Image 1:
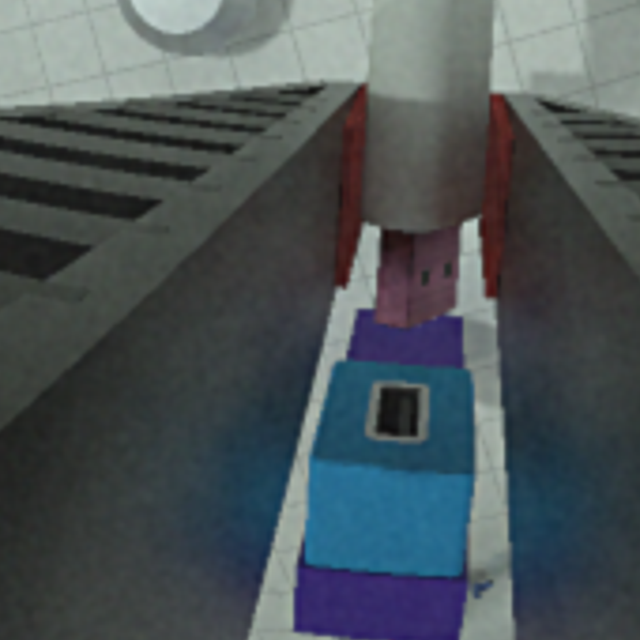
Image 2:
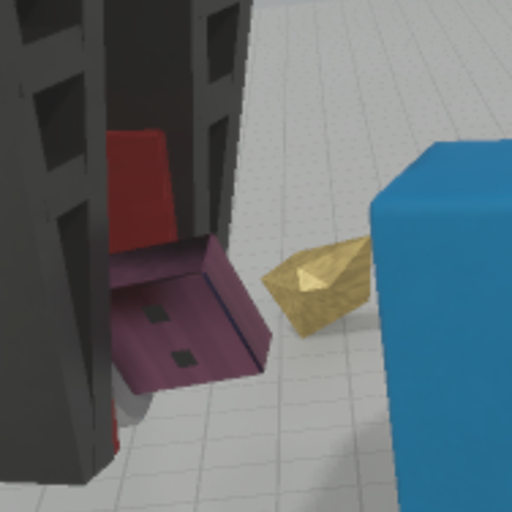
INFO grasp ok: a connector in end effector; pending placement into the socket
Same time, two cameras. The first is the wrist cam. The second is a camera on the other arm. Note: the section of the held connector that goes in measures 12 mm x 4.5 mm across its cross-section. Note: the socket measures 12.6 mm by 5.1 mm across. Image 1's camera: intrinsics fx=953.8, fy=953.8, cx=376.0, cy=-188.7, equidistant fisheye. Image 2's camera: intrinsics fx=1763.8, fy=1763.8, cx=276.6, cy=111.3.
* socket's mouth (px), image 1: (398, 410)
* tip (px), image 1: (416, 316)
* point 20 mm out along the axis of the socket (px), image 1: (410, 269)
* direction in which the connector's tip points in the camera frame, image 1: [-0.06, 0.97, -0.25]
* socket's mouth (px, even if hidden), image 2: (418, 335)
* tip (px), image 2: (240, 304)
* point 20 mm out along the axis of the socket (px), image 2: (176, 333)
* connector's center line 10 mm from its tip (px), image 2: (128, 324)
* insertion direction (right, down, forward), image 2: [0.94, -0.04, -0.35]
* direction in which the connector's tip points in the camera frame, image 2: [0.91, -0.20, -0.36]
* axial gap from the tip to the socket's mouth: 15 mm
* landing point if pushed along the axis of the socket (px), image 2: (419, 304)
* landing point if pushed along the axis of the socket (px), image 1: (407, 419)

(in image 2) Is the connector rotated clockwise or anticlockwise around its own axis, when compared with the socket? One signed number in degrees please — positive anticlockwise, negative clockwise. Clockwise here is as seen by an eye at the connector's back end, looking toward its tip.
-28

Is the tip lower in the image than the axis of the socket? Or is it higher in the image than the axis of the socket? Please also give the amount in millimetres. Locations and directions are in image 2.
2 mm higher

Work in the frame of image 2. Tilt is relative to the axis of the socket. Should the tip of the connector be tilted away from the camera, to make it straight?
Yes

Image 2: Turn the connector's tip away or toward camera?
away

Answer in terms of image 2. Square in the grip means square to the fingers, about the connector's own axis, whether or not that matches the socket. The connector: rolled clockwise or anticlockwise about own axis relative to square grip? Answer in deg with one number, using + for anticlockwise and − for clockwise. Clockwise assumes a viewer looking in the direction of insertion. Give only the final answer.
-28

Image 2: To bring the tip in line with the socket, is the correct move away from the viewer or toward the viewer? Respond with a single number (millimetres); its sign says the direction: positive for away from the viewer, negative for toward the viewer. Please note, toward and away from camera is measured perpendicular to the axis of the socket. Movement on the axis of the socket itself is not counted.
0

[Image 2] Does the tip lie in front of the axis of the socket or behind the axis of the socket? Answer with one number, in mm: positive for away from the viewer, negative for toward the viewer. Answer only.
0

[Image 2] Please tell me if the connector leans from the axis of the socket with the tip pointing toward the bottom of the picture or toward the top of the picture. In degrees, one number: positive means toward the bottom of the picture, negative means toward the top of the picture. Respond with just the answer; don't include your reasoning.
-9

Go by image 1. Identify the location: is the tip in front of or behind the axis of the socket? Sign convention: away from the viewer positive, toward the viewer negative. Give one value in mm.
-2

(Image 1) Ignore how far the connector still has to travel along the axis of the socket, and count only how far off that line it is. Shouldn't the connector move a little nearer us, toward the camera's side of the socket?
No

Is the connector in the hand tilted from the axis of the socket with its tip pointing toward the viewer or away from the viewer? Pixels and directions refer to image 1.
toward

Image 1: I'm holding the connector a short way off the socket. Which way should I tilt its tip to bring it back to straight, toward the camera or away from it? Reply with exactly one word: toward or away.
away
